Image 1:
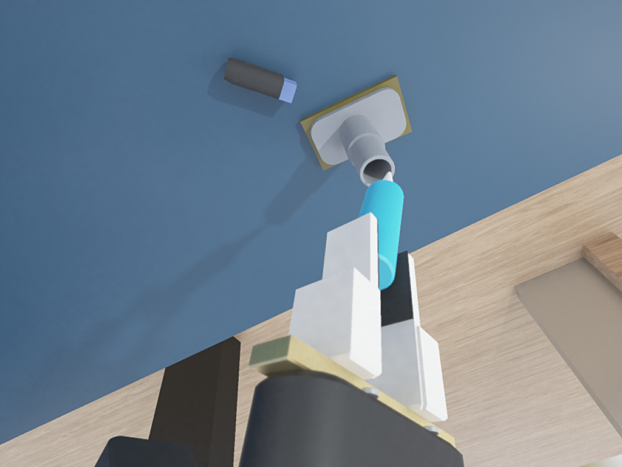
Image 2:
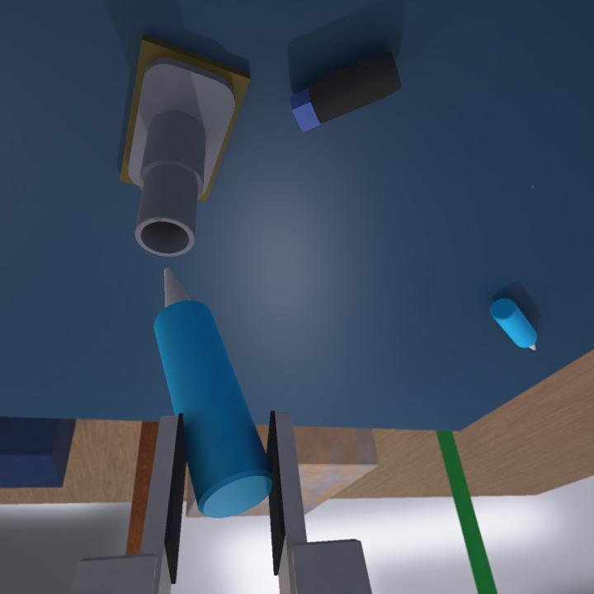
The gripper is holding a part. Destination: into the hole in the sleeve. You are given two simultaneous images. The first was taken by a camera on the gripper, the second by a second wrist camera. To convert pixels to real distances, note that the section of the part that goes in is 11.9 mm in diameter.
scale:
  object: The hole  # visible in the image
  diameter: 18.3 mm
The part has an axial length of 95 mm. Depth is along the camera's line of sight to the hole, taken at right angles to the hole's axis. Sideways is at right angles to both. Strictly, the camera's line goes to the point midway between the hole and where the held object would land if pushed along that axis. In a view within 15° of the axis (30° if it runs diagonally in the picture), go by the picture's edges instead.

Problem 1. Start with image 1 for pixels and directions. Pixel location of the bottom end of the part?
(389, 173)
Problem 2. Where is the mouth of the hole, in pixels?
(377, 172)
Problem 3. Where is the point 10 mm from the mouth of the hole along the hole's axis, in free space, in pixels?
(381, 180)
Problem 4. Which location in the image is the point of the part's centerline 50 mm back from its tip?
(380, 215)
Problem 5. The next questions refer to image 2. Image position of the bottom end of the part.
(167, 270)
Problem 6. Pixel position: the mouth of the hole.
(165, 238)
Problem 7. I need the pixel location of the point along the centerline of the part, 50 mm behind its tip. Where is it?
(196, 363)
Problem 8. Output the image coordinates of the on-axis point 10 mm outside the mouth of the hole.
(162, 257)
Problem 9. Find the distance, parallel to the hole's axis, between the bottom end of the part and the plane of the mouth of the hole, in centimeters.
1.12 cm
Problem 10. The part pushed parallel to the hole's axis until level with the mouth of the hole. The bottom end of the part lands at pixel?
(169, 248)
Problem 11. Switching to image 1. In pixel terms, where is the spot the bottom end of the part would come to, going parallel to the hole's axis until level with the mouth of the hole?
(384, 165)
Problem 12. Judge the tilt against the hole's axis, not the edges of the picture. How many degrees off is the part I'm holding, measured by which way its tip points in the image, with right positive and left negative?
16°
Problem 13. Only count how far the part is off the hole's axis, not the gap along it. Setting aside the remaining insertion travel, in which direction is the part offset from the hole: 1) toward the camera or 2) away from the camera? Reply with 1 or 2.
1
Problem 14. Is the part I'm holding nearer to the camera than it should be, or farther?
It's nearer than it should be.
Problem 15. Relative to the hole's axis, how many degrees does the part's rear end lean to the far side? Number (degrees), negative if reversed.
-15
